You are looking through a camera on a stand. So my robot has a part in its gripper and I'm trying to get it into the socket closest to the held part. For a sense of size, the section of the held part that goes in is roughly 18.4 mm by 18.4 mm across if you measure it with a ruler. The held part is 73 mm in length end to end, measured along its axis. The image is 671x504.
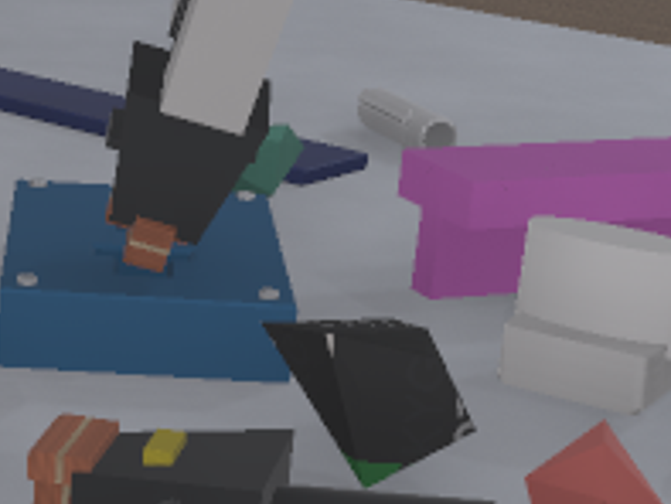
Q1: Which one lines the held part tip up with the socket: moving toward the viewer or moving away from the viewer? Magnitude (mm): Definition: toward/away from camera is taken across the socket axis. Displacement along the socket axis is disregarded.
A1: Hard to tell from this view: somewhere between 3 mm toward and 9 mm away. A closer look or another angle would help.
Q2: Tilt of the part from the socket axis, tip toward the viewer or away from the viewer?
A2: away
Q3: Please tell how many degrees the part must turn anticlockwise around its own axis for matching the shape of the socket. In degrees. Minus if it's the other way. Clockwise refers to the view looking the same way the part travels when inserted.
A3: 1
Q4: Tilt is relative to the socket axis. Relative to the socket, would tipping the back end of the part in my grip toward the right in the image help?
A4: No
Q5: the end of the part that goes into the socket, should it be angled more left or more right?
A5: right
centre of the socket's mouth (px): [143, 260]
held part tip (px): [144, 244]
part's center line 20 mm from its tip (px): [172, 165]
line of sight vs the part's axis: 58°
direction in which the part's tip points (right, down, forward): [-0.26, 0.70, 0.67]
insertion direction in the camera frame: [-0.05, 0.90, 0.42]
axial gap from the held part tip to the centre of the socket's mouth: 4 mm
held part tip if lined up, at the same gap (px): [144, 241]
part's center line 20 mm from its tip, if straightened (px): [151, 150]
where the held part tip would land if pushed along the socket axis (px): [143, 263]
